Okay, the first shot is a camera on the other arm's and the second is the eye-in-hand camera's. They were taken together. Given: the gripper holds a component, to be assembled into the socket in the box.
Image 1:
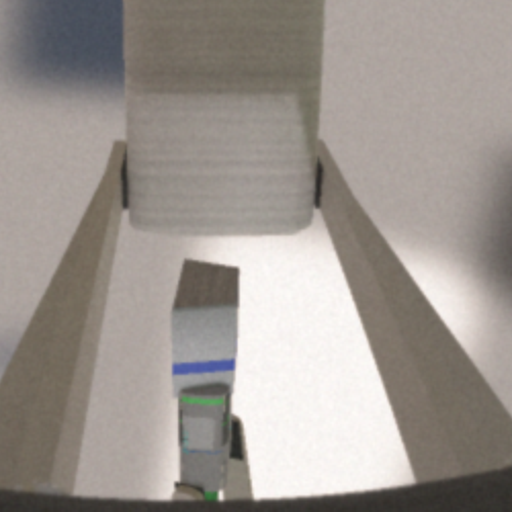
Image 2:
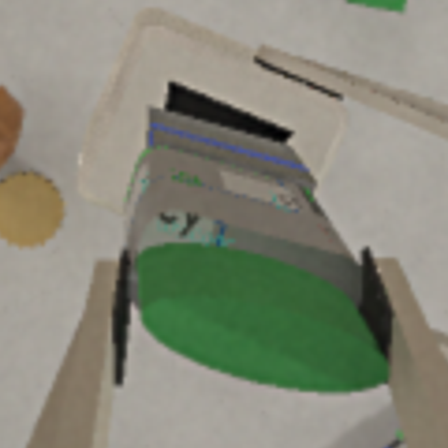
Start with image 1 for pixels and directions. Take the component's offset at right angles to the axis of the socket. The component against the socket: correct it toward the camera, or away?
toward the camera
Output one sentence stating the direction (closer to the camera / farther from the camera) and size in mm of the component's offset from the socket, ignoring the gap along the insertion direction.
The component is 4 mm farther from the camera.
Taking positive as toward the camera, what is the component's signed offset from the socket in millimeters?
-4 mm
